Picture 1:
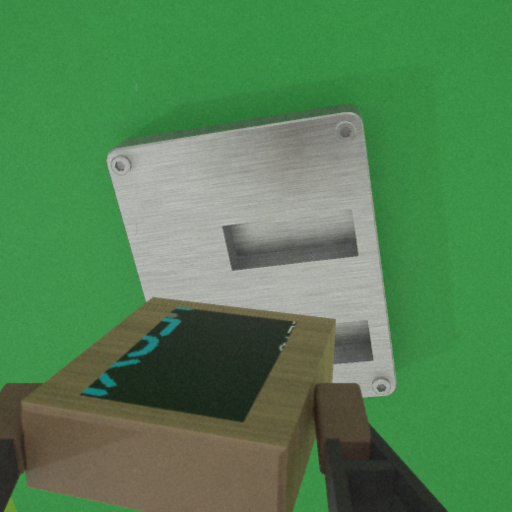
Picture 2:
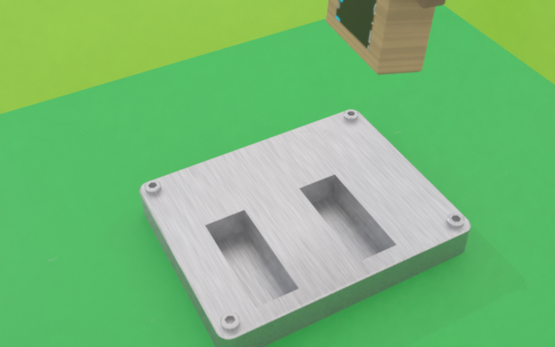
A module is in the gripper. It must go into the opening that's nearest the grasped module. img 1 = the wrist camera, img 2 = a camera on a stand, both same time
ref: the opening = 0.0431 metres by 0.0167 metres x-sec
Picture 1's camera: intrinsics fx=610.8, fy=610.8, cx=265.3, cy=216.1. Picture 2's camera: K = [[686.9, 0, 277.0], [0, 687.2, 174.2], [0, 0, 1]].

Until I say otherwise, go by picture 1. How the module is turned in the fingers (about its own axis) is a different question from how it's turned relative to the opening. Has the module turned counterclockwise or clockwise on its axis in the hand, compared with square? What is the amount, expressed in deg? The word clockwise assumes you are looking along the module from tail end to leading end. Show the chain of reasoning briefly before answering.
Across its leading end, its midline runs from (158, 326) to (330, 349)
Square in the fingers, that would run from (158, 328) to (330, 347)
So it's rolled about 2° clockwise
=> 2 degrees clockwise

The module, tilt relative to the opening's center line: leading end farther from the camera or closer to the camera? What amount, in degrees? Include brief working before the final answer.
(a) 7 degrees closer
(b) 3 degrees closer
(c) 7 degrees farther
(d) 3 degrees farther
Leading end at (241, 337)
30 mm back along its center line: (192, 405)
If it were straight, that would be at (215, 430)
The difference has a component of 16.3 px closer to the camera
At about 4.55 px/mm, that's 16.3 / 4.55 = 3.6 mm
Its tail end leans asin(3.6 / 30) = 7° that way, so its leading end points farther from the camera
=> c

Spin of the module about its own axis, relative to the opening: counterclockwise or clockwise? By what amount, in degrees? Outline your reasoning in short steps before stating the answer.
Across its leading end, its midline runs from (158, 326) to (330, 349)
Matched to the opening, that would run from (160, 341) to (329, 333)
So it's rolled about 10° clockwise
=> 10 degrees clockwise

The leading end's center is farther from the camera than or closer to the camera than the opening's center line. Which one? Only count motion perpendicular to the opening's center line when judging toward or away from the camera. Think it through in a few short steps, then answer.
Picture 1: leading end at (241, 337), opening at (290, 240)
Picture 2: leading end at (370, 47), opening at (345, 215)
Let g be the gap along the axis, d the offset away from picture 1's camera, and s the offset to the right in picture 1
s ≈ -6.5 mm
In picture 1 it looks 23.0 mm out along the axis: 0.41 g + 0.91 d + 0.04 s = 23.0
In picture 2 it looks 54.0 mm out along the axis: 0.69 g - 0.16 d - 0.71 s = 54.0
Solving: g = 70.2 mm, d = -6.1 mm
=> closer

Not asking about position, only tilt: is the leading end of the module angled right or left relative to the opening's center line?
right

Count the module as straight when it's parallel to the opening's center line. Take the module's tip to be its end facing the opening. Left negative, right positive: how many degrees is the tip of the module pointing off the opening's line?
9°

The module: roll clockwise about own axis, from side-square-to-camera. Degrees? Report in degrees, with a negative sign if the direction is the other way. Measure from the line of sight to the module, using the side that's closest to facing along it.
-32

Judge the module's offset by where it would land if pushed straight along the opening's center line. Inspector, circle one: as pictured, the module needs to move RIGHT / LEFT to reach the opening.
Right

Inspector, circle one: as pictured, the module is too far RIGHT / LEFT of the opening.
Left
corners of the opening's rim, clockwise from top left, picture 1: (221, 225), (351, 209), (358, 256), (231, 270)
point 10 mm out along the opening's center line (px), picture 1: (287, 253)
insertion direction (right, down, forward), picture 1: [0.12, -0.36, 0.93]
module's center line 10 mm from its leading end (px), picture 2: (375, 17)
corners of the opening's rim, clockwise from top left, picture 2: (299, 188), (334, 174), (396, 244), (358, 262)
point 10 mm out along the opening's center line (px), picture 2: (346, 196)
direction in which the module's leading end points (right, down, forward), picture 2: [-0.08, 0.83, 0.55]
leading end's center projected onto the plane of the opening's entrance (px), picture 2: (357, 202)
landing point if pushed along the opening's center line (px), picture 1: (274, 220)
